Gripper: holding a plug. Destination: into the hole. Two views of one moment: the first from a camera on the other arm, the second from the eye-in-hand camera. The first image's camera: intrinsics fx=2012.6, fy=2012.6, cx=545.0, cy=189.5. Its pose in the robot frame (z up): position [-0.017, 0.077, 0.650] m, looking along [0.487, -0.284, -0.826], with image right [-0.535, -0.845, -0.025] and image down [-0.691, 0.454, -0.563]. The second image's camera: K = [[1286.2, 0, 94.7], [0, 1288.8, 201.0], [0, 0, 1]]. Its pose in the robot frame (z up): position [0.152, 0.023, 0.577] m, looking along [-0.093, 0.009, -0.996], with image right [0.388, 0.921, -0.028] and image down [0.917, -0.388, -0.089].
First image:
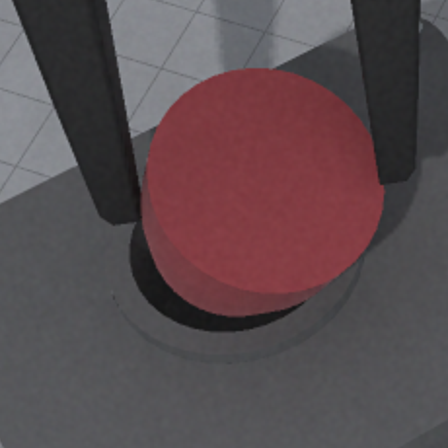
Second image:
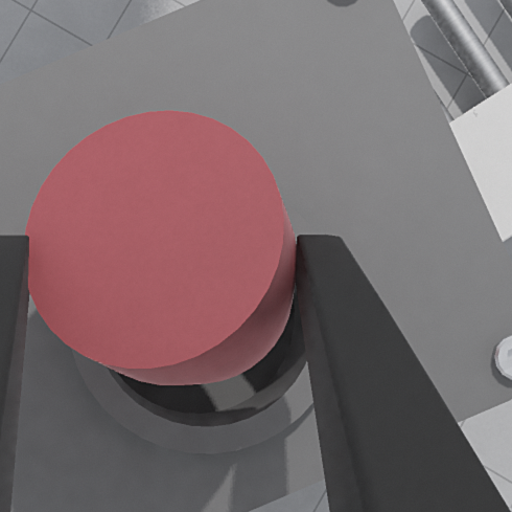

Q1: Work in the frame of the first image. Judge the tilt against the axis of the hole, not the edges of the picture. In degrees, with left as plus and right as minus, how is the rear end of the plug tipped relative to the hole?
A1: -16°
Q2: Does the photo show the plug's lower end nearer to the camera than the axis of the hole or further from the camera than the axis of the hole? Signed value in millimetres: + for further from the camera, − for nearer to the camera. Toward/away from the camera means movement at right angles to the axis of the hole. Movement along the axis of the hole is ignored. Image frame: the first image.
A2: -2.7
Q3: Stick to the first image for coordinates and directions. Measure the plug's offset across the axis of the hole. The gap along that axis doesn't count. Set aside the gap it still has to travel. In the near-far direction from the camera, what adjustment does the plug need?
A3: Move it farther from the camera.
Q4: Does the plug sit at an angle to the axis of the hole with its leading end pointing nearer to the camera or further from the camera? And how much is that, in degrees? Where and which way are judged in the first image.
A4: Further, 19 deg
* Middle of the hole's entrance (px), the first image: (234, 241)
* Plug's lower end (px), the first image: (232, 236)
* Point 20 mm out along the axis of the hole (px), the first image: (213, 168)
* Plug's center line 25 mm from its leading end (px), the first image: (266, 180)
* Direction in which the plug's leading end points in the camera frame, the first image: [-0.33, 0.34, 0.88]
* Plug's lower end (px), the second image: (203, 295)
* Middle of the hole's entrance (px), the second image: (204, 313)
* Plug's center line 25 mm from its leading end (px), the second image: (151, 237)
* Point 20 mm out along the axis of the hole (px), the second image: (213, 313)
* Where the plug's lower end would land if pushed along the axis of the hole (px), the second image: (201, 295)
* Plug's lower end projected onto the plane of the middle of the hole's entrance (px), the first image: (238, 255)
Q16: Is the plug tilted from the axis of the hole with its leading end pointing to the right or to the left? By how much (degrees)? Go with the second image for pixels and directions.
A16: Right, 18 deg
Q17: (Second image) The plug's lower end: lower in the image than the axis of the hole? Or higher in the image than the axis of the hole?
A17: Higher
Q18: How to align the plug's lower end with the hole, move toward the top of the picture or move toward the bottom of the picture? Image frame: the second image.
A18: Down
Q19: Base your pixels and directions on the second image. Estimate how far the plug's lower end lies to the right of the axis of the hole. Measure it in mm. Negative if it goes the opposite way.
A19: -0.4
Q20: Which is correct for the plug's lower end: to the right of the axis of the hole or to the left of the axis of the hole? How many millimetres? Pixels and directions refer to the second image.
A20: Left, 0.4 mm
